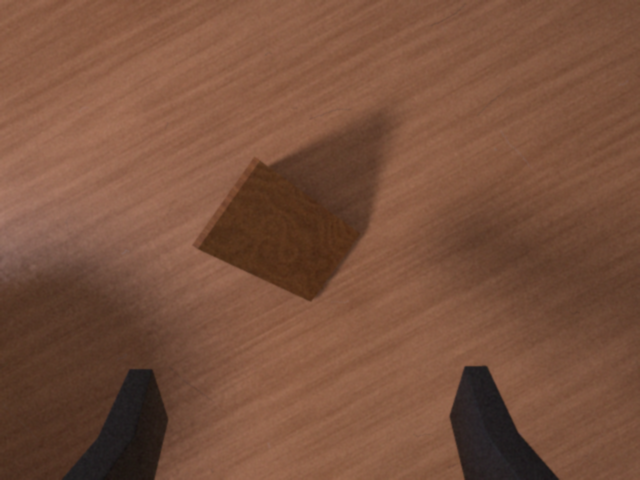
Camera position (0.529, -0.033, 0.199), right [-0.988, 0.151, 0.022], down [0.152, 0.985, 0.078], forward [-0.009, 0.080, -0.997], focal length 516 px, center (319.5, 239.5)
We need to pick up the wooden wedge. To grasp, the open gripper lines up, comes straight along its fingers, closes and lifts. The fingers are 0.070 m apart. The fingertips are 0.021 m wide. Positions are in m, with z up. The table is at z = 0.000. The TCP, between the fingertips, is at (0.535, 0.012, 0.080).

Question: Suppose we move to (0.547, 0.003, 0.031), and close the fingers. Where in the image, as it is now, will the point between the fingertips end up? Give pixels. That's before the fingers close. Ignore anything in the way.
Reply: (270, 318)

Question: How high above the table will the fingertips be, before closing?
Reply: 0.031 m

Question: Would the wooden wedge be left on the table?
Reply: Yes
